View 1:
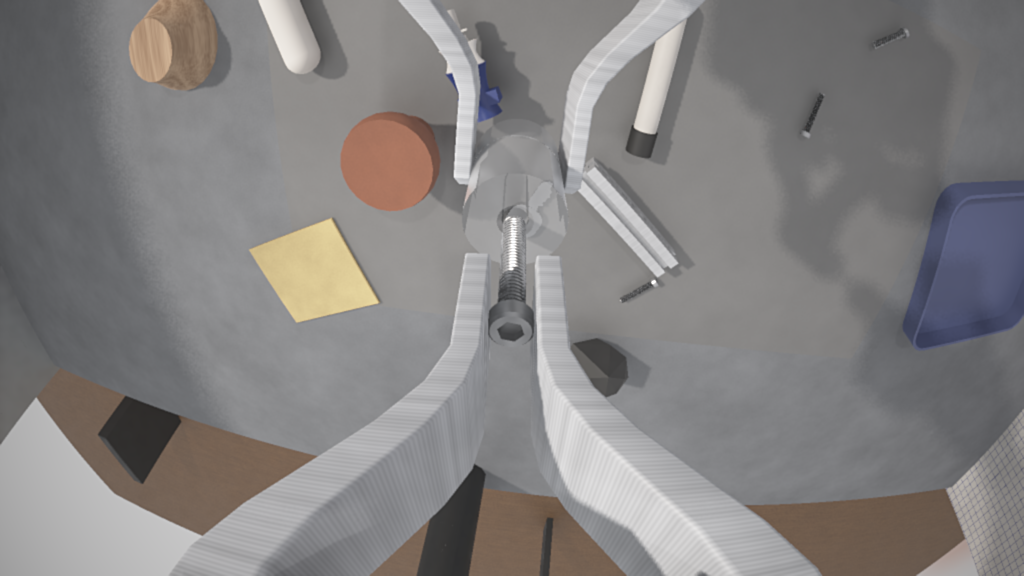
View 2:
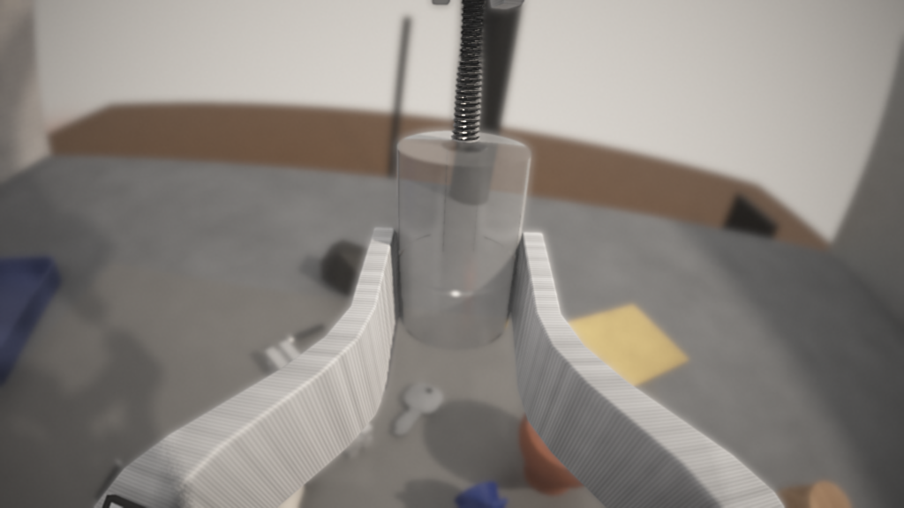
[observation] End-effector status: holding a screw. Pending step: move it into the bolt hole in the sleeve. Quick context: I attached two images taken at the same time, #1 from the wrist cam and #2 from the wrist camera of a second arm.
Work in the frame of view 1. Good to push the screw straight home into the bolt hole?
Yes. It's lined up and straight, so slide it straight in.
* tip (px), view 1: (514, 225)
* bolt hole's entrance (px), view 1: (515, 221)
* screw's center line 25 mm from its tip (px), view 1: (510, 326)
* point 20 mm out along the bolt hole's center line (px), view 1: (513, 296)
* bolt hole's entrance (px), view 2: (464, 145)
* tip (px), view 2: (465, 140)
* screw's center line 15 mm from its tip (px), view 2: (471, 28)
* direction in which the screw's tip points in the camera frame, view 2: [-0.05, 0.87, 0.49]
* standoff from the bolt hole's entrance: 1 mm
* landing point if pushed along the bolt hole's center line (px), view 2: (465, 145)
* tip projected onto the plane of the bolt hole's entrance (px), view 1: (514, 222)
